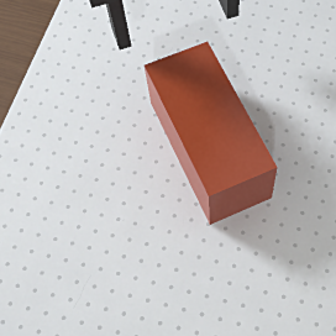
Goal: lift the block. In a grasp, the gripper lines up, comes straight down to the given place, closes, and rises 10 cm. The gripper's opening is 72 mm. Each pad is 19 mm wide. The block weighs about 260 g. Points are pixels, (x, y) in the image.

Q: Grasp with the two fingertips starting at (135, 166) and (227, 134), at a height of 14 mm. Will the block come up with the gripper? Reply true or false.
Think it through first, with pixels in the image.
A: Way in: a finger hits the block at (244, 114).
Answer: false
